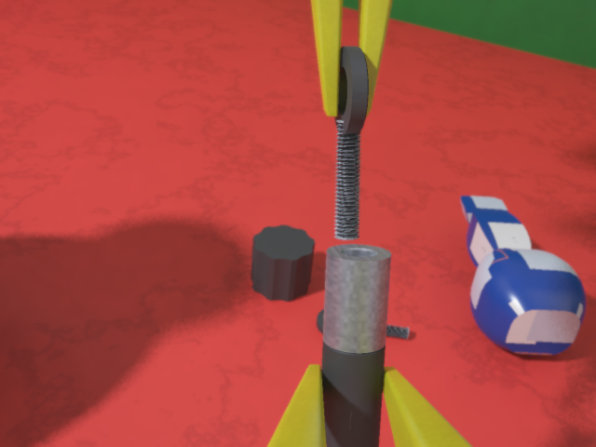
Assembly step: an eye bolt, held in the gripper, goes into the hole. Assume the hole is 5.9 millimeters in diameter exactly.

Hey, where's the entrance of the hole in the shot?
(358, 252)
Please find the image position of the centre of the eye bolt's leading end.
(346, 237)
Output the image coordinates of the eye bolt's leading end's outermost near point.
(346, 240)
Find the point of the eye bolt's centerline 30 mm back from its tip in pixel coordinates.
(349, 81)
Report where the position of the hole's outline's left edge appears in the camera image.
(342, 251)
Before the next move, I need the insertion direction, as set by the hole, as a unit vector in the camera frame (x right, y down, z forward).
[-0.03, 0.98, 0.21]
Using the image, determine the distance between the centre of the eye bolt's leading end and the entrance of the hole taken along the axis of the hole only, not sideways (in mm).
0.2 mm
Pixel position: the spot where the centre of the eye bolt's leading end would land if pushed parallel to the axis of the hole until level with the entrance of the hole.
(346, 238)
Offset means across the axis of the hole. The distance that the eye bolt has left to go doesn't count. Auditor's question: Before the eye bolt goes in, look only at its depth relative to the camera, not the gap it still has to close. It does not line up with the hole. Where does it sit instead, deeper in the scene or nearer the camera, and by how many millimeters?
Deeper in the scene, 9.8 mm
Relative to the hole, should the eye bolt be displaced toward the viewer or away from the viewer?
Toward the viewer
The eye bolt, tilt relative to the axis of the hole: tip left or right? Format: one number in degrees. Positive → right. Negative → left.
2
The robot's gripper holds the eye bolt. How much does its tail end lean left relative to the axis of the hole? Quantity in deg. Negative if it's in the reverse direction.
2
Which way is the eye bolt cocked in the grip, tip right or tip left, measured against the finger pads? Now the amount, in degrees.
right, 2°
